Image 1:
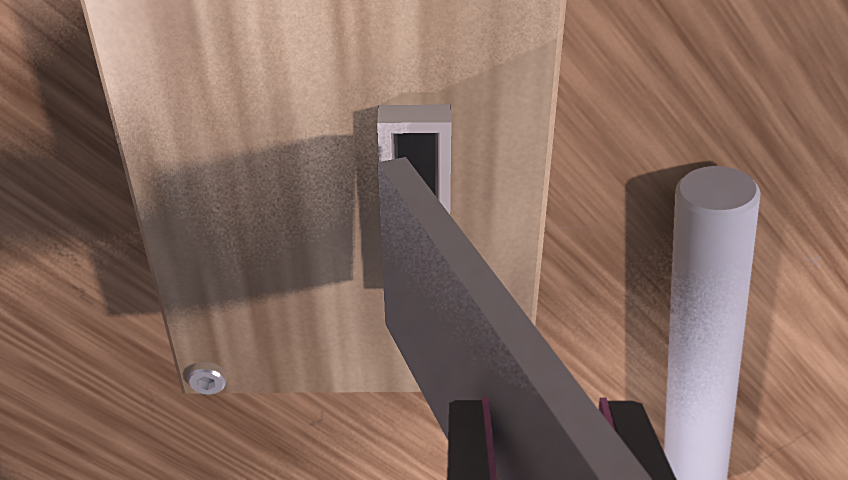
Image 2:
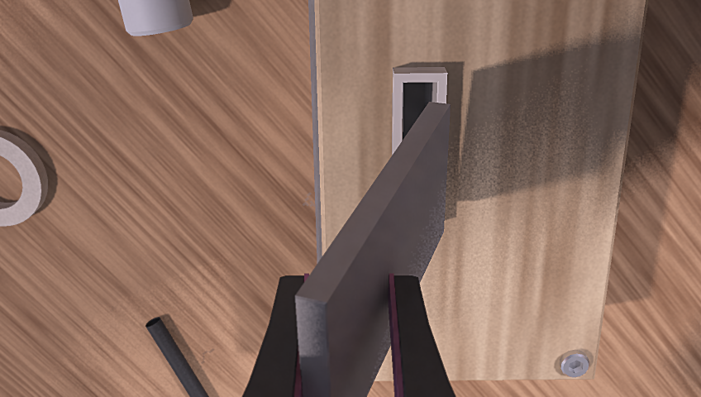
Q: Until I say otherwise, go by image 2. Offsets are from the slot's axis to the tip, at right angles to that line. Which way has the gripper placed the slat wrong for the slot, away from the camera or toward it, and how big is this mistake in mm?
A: Away from the camera, 1 mm.
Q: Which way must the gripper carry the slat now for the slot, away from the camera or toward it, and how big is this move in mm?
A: Toward the camera, 1 mm.
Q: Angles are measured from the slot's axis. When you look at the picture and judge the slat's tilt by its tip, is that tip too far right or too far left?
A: The tip is too far right.
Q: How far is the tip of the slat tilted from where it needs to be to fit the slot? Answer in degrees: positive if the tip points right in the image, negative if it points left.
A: +21°
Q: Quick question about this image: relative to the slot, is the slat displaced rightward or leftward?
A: It's displaced rightward.
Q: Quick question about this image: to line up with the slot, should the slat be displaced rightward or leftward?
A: It should be displaced leftward.
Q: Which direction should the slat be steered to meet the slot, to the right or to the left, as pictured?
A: It should be steered to the left.
